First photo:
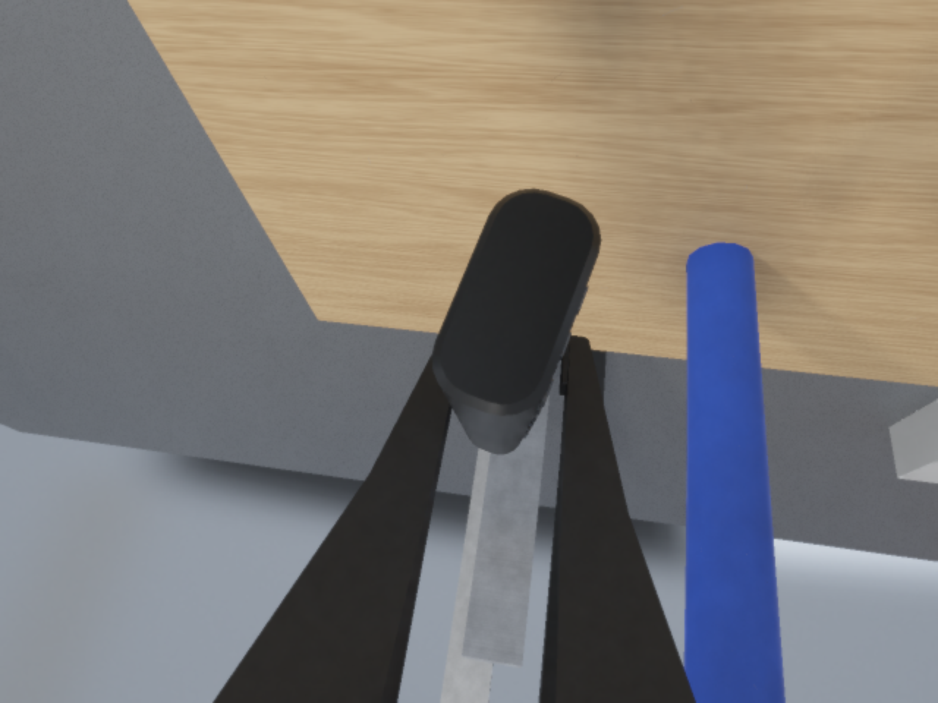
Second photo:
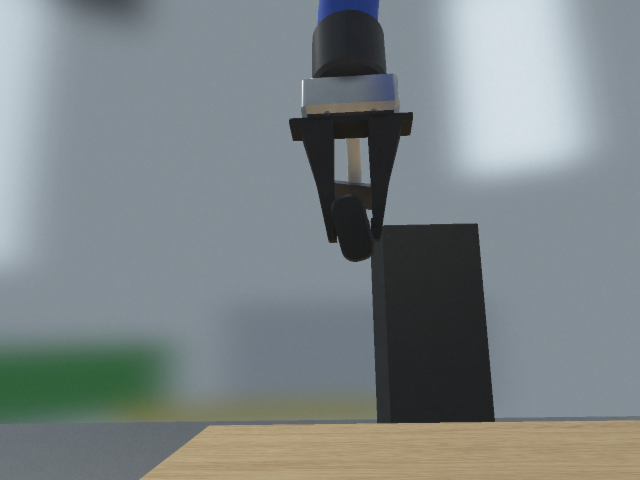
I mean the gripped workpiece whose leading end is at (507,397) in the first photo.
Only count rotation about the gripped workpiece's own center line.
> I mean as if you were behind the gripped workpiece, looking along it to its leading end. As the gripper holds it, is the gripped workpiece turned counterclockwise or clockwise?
Clockwise

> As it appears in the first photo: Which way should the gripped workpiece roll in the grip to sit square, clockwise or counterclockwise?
Counterclockwise
